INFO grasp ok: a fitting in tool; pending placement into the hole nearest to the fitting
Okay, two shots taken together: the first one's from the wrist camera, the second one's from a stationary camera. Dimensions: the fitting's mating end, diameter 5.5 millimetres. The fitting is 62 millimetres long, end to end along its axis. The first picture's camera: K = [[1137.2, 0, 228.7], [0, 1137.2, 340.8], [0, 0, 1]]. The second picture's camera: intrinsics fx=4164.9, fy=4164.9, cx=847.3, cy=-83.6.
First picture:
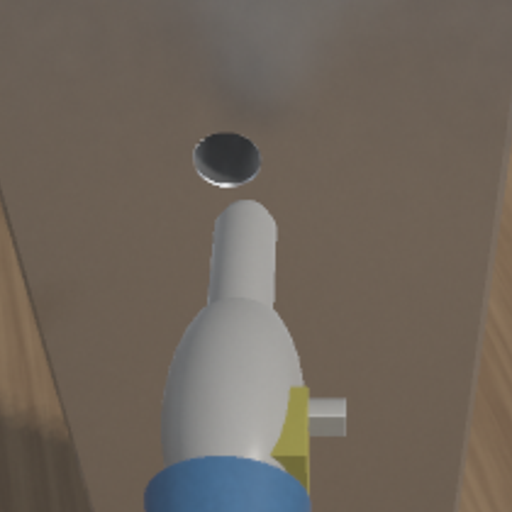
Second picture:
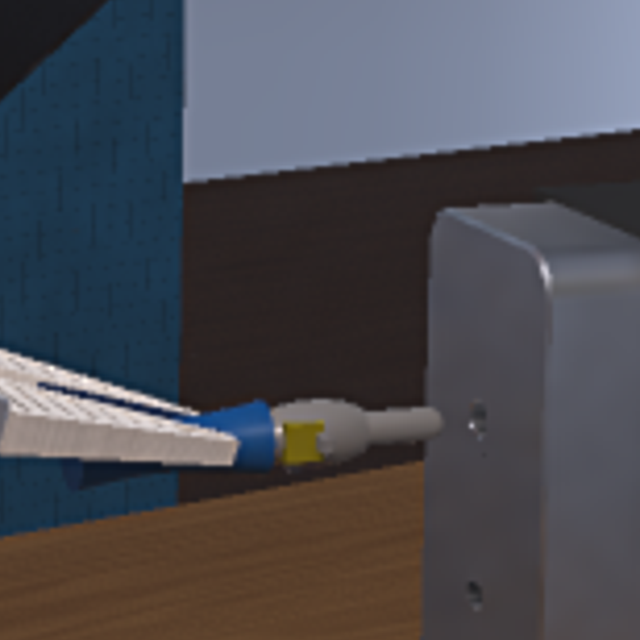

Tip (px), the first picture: (246, 216)
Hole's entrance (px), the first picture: (227, 160)
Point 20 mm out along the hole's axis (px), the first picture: (212, 316)
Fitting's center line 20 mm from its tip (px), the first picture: (234, 390)
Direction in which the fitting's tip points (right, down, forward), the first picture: [0.05, -0.75, 0.66]
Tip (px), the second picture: (437, 422)
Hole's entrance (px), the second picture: (478, 418)
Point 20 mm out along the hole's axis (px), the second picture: (365, 428)
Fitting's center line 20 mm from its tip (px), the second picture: (323, 432)
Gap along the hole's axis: 8.3 mm
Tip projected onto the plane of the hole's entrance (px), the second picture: (484, 418)
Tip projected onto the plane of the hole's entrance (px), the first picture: (250, 156)

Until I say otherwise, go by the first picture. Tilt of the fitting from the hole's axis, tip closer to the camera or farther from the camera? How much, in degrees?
0 degrees

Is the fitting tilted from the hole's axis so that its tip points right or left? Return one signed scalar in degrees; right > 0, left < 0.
0

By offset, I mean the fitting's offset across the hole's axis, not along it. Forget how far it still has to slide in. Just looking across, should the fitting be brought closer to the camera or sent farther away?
farther away

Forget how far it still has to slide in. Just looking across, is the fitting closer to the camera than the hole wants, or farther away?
closer
